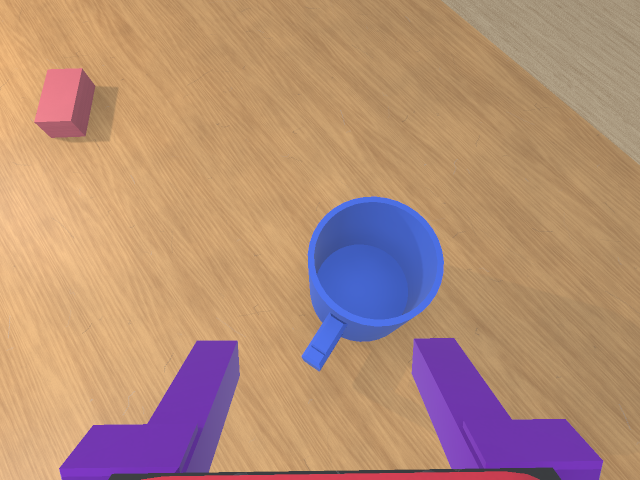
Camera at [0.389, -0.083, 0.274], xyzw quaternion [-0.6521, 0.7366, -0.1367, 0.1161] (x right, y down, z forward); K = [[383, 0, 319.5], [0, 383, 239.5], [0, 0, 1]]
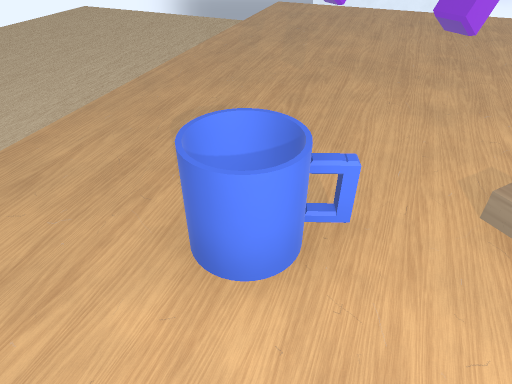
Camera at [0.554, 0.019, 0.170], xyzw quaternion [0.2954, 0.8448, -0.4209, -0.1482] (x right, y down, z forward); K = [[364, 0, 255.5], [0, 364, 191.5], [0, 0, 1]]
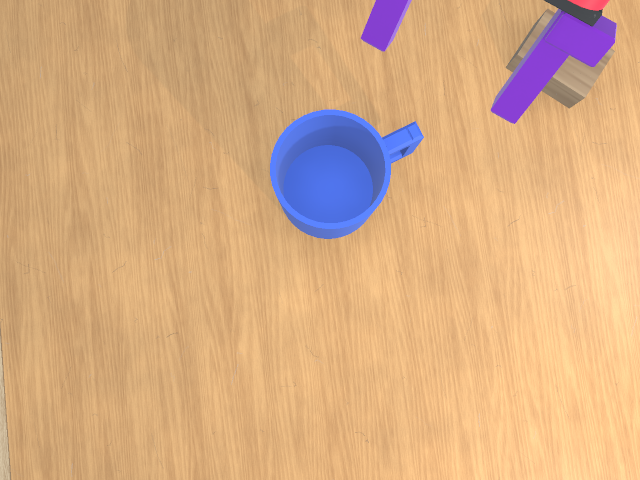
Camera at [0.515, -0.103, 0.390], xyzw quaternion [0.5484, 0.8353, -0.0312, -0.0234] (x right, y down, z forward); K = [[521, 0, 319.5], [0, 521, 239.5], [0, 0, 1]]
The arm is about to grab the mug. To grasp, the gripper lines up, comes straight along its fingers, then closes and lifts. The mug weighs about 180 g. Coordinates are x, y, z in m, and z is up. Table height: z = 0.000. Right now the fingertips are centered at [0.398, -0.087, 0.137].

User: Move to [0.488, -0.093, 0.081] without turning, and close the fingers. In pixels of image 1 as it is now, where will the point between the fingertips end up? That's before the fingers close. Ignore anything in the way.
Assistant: [312, 195]

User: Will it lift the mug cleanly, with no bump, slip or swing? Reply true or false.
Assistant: false
